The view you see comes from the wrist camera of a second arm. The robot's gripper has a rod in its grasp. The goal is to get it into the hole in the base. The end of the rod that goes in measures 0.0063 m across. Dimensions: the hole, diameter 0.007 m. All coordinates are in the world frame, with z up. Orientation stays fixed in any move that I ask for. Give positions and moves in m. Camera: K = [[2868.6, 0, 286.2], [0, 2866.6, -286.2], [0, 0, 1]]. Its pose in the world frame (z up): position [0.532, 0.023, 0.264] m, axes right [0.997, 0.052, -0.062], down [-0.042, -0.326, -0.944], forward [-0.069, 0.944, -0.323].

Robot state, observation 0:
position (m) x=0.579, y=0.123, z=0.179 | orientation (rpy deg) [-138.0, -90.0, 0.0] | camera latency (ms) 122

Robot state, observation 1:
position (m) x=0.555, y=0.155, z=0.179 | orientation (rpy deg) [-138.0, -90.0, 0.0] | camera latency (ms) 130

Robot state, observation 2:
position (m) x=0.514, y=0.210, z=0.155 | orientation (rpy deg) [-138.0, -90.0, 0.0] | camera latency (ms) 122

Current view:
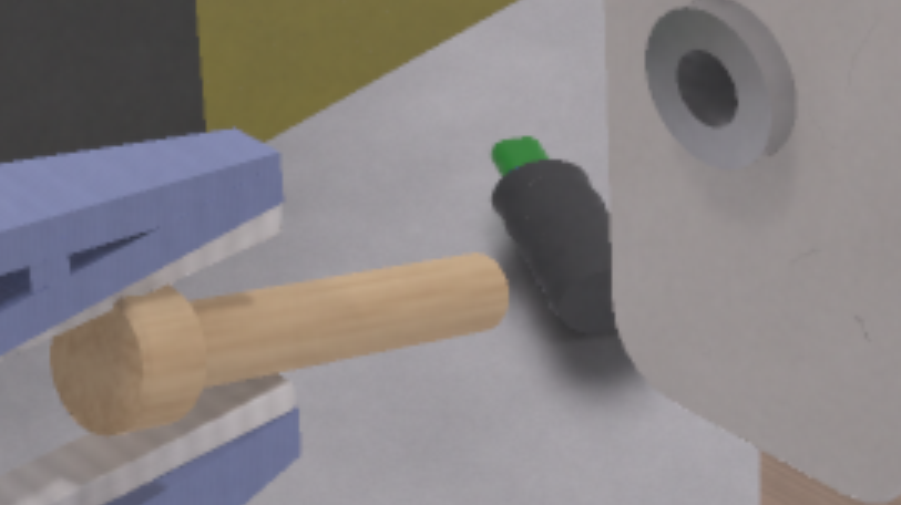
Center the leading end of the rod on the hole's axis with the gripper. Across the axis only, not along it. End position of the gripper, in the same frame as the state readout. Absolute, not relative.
x=0.515, y=0.209, z=0.165
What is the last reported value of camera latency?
122 ms
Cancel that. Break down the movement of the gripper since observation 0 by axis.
x=-0.065, y=0.087, z=-0.024
